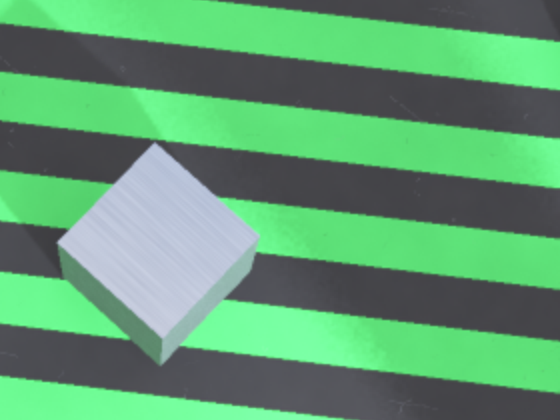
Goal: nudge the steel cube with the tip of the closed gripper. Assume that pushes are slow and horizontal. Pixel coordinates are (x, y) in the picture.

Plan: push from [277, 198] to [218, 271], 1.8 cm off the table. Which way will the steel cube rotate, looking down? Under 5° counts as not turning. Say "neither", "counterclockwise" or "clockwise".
clockwise

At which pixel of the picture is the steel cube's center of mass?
[157, 257]
